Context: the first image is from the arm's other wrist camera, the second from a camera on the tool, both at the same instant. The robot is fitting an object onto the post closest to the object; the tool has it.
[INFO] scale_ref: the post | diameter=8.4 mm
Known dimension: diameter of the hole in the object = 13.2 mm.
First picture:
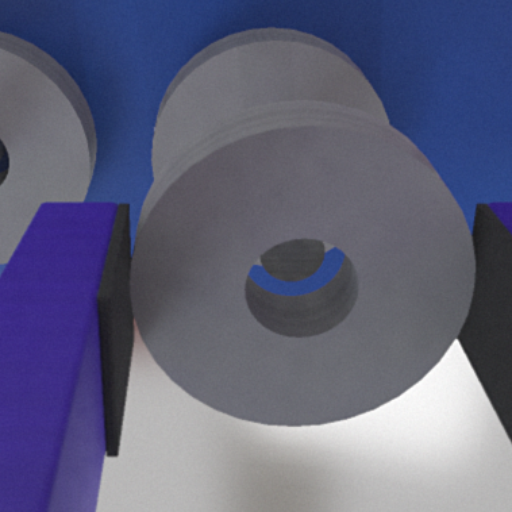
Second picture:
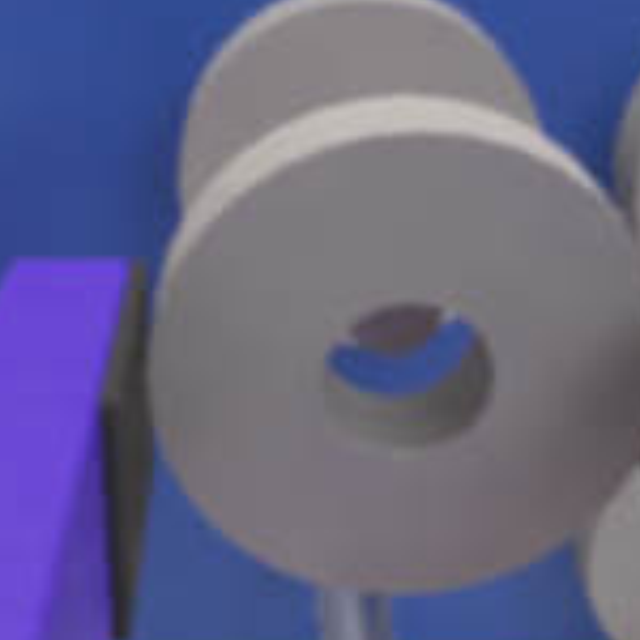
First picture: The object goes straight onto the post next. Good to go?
Yes. It's lined up and straight, so slide it straight on.
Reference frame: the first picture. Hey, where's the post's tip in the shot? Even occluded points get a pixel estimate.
(292, 253)
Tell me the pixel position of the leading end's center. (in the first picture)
(293, 250)
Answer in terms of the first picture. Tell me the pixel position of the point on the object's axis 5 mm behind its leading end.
(297, 270)
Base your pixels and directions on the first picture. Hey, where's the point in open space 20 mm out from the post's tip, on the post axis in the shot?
(311, 341)
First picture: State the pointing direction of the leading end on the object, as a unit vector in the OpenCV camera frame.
[0.00, -0.41, 0.91]
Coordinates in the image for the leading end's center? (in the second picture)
(394, 326)
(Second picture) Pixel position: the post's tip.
(393, 311)
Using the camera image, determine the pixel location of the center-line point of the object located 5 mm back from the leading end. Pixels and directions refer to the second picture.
(401, 354)
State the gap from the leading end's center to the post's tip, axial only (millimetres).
1 mm
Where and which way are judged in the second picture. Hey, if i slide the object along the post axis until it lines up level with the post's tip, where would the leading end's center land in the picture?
(393, 321)
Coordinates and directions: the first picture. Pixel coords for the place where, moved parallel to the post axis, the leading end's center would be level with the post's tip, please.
(292, 246)
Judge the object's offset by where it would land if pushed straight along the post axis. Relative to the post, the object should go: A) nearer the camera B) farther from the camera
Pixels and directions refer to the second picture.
A
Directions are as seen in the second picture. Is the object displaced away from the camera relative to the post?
Yes
